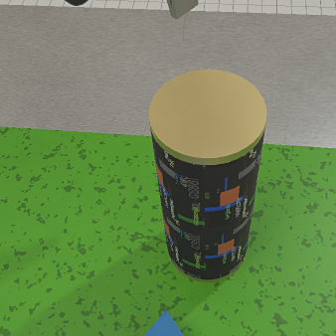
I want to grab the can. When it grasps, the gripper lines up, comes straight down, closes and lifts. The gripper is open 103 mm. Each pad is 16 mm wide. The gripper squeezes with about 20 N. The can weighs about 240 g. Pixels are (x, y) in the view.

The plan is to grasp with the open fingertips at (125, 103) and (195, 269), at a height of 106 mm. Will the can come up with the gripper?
No
